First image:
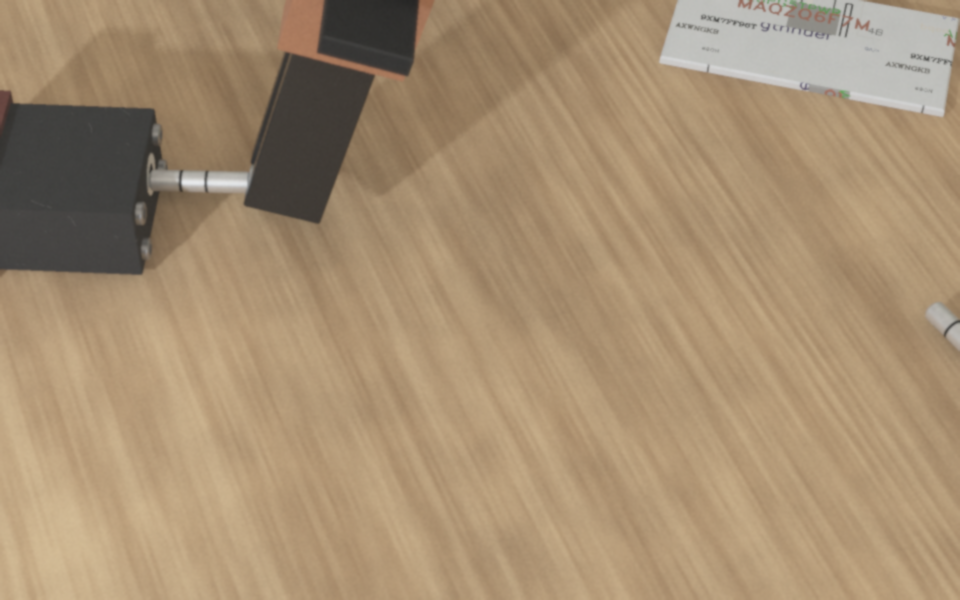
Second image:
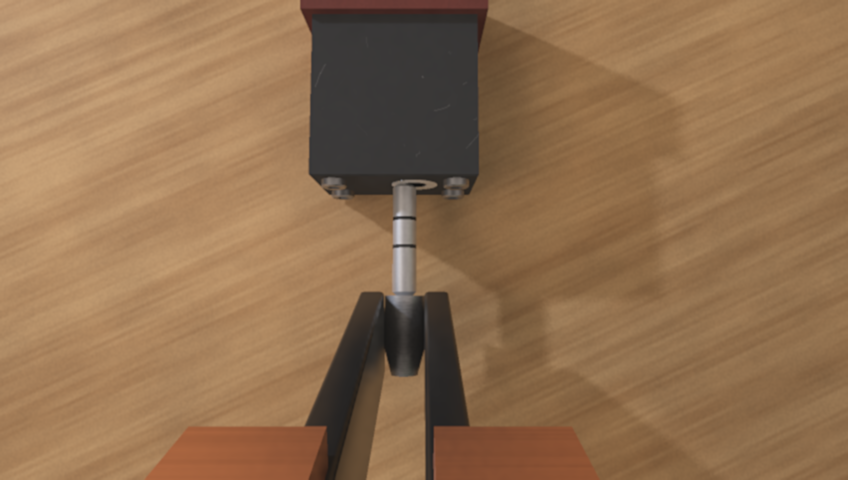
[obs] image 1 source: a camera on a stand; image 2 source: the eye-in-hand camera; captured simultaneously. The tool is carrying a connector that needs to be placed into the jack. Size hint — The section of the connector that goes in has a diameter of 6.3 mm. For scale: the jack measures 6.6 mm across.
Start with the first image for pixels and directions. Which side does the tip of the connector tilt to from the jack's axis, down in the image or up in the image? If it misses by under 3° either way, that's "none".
none

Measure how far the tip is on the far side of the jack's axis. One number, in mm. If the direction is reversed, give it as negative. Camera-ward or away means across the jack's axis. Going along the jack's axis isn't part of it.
-2.1

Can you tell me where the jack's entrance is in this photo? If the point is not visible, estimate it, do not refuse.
(150, 174)

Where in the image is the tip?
(150, 180)

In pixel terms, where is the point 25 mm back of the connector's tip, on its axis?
(234, 182)

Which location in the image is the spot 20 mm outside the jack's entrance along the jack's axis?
(218, 176)

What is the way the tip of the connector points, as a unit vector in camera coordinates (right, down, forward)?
[-1.00, -0.03, 0.03]

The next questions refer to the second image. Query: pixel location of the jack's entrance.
(414, 184)

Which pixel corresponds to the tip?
(404, 185)

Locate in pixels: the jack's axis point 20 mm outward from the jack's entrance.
(414, 257)

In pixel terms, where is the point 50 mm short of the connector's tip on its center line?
(404, 372)

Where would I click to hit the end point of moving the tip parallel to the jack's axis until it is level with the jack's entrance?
(404, 184)

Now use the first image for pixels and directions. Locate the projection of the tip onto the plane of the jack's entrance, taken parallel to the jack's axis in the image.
(149, 180)
